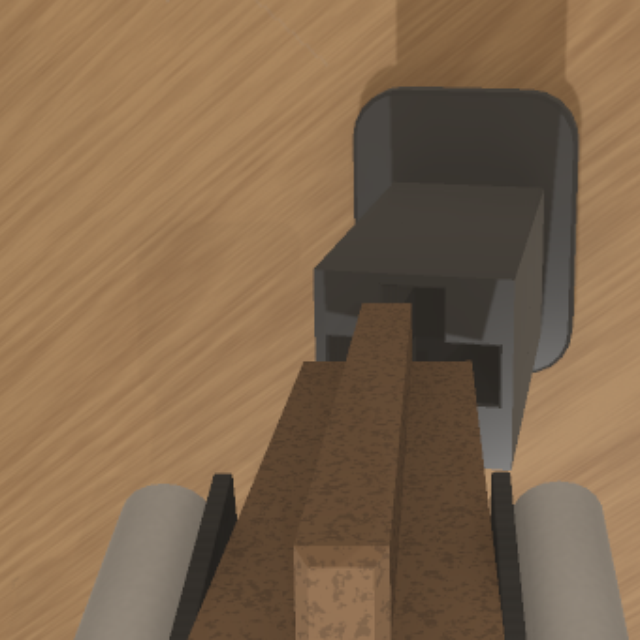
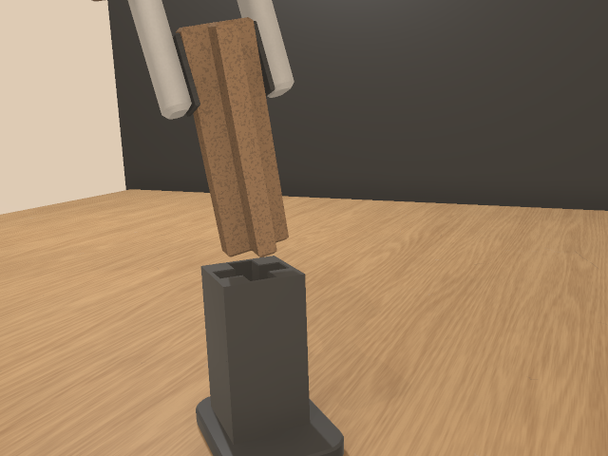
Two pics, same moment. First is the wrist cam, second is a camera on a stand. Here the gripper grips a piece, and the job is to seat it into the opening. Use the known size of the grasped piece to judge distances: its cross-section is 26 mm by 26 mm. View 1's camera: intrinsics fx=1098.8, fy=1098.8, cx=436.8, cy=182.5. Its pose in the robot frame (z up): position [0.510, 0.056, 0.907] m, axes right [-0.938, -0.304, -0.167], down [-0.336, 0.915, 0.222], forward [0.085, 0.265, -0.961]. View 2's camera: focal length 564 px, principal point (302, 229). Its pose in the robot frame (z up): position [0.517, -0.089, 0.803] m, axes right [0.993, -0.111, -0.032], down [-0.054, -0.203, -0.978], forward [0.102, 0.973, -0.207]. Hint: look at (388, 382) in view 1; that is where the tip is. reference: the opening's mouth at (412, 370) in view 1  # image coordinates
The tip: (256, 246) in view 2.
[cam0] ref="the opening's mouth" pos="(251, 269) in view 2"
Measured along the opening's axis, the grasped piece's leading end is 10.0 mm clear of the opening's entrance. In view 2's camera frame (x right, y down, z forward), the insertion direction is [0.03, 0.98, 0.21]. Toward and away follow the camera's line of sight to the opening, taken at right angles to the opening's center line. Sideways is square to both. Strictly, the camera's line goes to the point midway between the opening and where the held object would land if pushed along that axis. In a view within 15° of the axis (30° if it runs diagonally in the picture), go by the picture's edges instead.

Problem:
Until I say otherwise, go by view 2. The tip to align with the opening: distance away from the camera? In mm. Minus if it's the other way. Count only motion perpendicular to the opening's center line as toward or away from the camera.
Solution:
1.2
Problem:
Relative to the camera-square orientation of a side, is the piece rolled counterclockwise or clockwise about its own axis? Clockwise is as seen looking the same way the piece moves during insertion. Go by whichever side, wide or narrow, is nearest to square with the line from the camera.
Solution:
Counterclockwise
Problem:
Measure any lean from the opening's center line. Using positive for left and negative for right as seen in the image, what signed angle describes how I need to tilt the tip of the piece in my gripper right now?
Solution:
7°
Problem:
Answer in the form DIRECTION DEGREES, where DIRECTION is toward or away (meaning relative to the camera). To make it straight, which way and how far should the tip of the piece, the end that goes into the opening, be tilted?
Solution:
toward 9
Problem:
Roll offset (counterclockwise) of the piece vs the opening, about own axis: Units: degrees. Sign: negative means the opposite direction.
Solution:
1
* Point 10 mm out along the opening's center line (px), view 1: (400, 395)
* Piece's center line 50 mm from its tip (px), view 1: (369, 519)
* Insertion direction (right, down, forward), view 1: [0.17, -0.22, 0.96]
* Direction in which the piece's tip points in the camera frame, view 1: [0.00, -0.12, 0.99]
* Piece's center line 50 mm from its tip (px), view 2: (233, 123)
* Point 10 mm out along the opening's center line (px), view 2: (249, 245)
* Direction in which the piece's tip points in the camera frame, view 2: [0.14, 0.92, 0.36]
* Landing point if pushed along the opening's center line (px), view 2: (257, 270)
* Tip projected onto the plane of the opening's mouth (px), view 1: (400, 358)
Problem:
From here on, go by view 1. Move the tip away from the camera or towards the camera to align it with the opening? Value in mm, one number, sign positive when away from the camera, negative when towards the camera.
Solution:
0.9
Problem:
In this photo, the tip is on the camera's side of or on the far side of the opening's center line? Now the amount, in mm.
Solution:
Camera's side, 0.9 mm
